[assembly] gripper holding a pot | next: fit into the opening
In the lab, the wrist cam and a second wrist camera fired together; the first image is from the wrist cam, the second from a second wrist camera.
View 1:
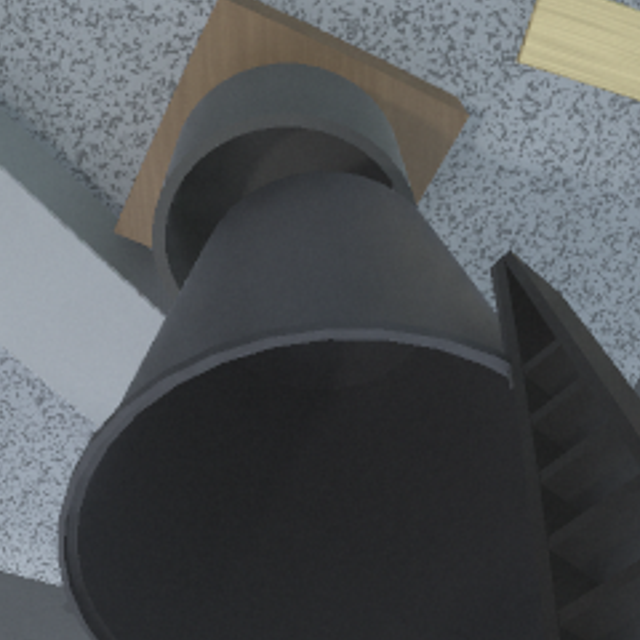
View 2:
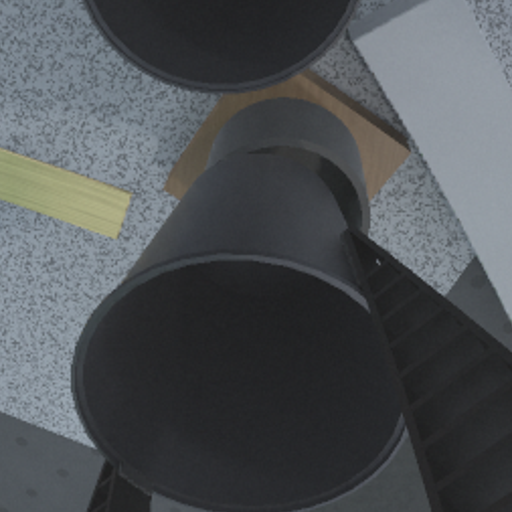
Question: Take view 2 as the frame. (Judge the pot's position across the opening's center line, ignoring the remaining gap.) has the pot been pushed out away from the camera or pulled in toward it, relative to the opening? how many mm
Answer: pulled in toward the camera, 4 mm
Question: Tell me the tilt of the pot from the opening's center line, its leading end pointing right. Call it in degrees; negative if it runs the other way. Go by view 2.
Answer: 0
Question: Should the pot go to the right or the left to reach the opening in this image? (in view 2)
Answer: The right
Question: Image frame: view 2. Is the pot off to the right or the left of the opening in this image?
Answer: The left
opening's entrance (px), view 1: (286, 242)
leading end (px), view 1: (323, 287)
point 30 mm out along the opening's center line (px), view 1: (286, 307)
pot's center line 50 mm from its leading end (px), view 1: (332, 426)
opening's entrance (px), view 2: (282, 219)
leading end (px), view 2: (259, 228)
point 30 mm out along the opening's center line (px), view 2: (280, 264)
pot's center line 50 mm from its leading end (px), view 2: (250, 316)
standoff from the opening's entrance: 1.5 cm
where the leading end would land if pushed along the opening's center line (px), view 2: (261, 207)
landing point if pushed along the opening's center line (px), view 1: (320, 256)
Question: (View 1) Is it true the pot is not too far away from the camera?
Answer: No
